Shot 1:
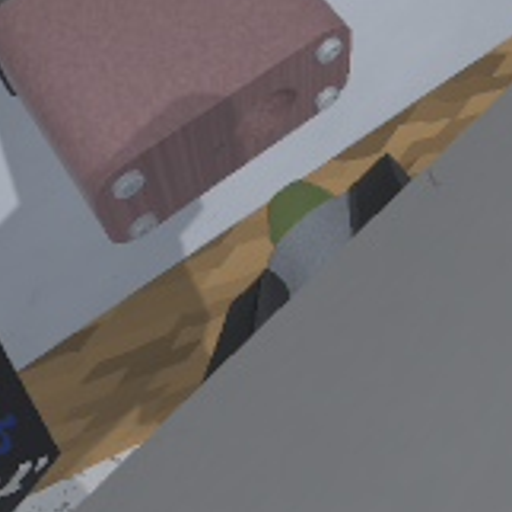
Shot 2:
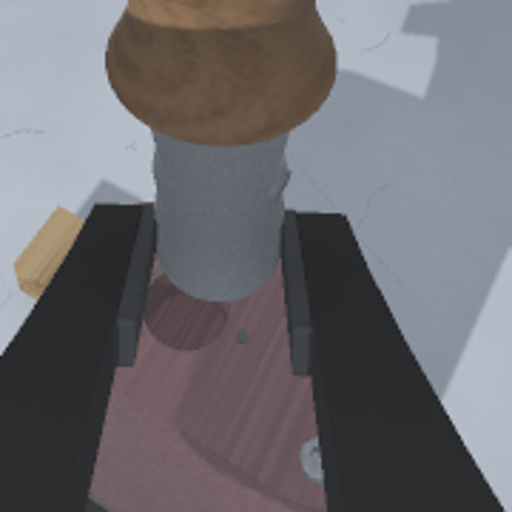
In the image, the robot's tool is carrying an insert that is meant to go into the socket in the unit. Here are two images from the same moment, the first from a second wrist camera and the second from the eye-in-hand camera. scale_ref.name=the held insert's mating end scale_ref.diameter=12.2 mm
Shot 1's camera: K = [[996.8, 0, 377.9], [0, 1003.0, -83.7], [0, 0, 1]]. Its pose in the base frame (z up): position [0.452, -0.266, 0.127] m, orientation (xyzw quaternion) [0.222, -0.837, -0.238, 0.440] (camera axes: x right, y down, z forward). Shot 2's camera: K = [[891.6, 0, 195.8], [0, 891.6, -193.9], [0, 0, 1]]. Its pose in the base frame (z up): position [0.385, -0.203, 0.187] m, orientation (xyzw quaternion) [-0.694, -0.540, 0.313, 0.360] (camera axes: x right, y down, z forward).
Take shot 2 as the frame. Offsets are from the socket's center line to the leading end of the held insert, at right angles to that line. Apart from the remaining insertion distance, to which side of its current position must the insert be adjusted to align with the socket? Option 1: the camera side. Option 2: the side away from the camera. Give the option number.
2
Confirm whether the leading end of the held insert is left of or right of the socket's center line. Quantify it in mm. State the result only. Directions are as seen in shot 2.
4.6 mm right
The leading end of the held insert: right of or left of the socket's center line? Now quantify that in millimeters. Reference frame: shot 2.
4.6 mm right
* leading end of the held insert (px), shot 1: (285, 195)
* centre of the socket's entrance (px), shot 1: (265, 115)
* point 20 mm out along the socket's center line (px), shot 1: (337, 206)
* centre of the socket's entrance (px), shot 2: (186, 306)
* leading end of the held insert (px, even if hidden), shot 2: (218, 273)
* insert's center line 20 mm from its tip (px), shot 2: (219, 177)
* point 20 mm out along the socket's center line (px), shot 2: (185, 221)
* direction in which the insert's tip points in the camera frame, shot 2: [0.00, 0.87, 0.49]
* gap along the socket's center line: 13.6 mm
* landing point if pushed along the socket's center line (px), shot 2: (217, 330)
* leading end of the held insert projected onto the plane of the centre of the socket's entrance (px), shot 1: (237, 132)
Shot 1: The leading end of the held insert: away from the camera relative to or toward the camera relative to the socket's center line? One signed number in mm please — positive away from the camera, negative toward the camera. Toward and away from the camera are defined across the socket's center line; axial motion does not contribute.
-2.2
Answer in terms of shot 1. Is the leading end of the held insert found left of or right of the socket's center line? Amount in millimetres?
5.4 mm left
